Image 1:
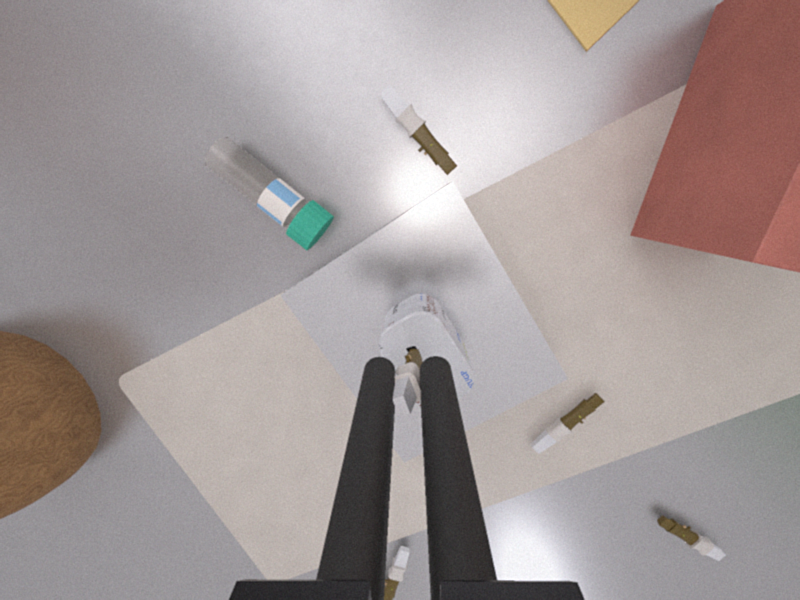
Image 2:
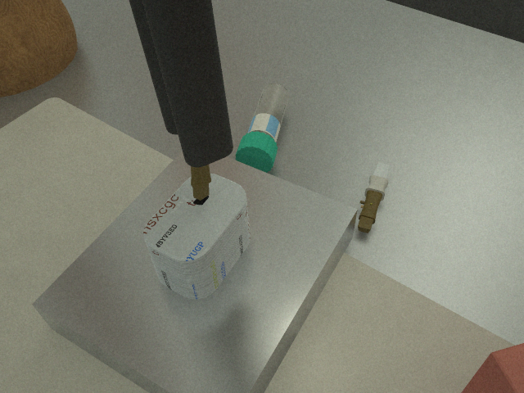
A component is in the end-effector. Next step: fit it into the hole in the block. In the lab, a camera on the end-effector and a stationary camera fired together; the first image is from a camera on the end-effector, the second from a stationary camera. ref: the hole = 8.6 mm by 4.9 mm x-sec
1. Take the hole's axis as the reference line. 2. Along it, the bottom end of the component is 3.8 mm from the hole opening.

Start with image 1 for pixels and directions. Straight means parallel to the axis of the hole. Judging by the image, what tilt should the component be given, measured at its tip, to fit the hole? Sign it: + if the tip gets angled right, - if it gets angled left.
-5°
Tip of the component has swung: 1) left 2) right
2
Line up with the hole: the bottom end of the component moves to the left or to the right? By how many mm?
left, 1.3 mm
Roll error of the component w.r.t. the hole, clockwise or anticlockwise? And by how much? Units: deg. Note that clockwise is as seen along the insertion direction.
clockwise, 11°
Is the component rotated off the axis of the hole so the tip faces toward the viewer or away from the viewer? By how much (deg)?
away, 6°
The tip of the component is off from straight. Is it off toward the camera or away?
away
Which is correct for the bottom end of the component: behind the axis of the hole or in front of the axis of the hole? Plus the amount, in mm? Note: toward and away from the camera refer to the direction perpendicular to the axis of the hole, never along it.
in front, 0.3 mm
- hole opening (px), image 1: (414, 352)
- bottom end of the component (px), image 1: (416, 355)
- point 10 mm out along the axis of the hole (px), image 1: (413, 361)
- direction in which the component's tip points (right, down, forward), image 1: [0.13, -0.17, 0.98]
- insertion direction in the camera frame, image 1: [0.05, -0.28, 0.96]
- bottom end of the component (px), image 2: (202, 195)
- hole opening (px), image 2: (201, 199)
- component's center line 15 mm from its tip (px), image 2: (200, 171)
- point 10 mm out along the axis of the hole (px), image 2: (198, 185)
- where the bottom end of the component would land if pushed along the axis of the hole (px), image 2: (203, 200)
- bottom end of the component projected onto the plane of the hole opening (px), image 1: (416, 352)
